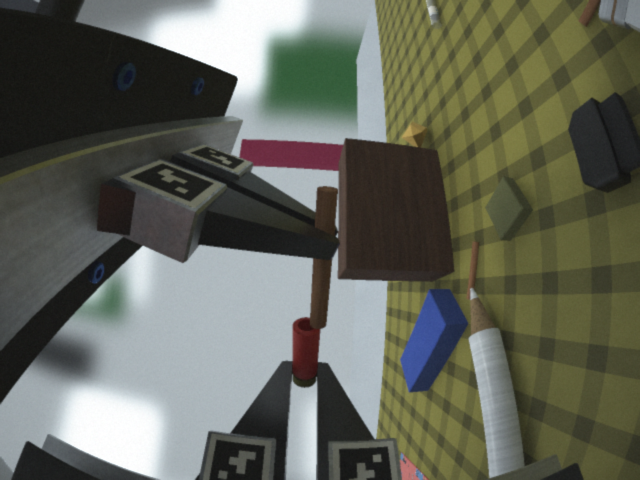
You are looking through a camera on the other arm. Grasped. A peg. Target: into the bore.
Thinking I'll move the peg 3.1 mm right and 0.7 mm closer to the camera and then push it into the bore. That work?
Not yet. That move goes the wrong way. Move the peg 3.1 mm left and 0.7 mm closer to the camera. Then slide it straight in.

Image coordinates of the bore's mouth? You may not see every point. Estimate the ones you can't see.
(306, 325)

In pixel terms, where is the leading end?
(318, 323)

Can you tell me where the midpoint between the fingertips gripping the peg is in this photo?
(335, 242)

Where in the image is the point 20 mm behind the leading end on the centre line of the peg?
(322, 258)

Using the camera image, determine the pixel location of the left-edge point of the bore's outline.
(297, 324)

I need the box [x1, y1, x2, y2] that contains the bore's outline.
[297, 319, 315, 331]

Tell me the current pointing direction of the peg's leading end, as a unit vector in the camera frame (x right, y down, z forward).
[-0.06, 0.91, 0.41]

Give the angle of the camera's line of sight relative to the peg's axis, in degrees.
50

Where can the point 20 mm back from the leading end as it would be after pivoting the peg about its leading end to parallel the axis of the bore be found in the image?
(322, 258)

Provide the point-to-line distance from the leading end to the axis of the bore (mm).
3.2

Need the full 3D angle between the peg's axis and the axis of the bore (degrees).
0
